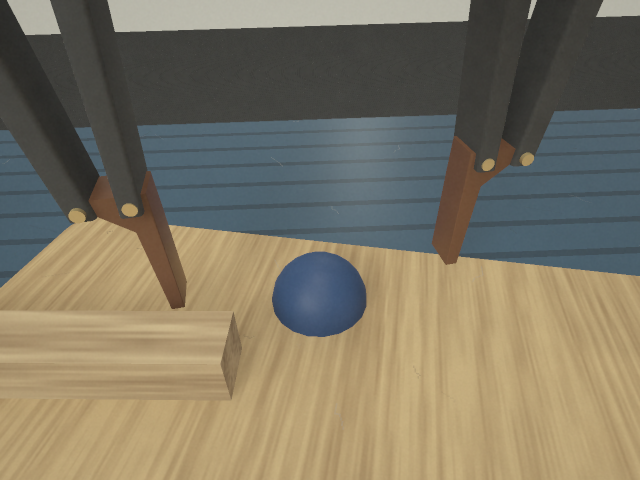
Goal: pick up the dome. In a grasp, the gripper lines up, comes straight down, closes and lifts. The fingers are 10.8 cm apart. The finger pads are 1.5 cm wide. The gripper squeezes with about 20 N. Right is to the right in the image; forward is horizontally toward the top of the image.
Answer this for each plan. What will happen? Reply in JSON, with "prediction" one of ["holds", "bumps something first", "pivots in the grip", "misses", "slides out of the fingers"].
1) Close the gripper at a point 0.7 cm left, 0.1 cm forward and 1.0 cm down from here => {"prediction": "holds"}
